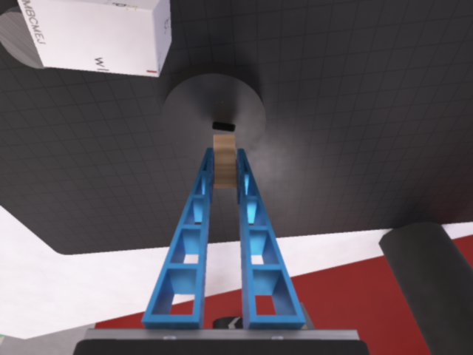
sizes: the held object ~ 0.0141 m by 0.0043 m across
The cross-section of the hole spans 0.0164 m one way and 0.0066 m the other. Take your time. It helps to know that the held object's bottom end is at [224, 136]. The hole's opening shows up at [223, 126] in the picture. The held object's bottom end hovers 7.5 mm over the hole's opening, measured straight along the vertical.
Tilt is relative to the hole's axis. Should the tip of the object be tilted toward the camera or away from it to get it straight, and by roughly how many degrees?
Away from the camera, 11°
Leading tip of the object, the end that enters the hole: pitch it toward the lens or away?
Away
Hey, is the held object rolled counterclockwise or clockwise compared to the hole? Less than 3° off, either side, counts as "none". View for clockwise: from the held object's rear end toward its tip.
counterclockwise
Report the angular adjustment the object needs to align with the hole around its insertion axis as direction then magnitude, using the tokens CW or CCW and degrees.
CW 8
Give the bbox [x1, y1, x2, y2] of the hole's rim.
[212, 121, 235, 131]
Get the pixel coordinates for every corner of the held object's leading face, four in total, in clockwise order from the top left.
[214, 134], [234, 134], [234, 138], [214, 138]
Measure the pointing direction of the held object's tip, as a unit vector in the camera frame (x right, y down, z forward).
[-0.03, -0.84, 0.55]
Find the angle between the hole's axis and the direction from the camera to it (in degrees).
34°
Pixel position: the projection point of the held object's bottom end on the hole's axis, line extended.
[224, 133]
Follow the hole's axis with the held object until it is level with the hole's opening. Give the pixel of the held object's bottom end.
[224, 130]
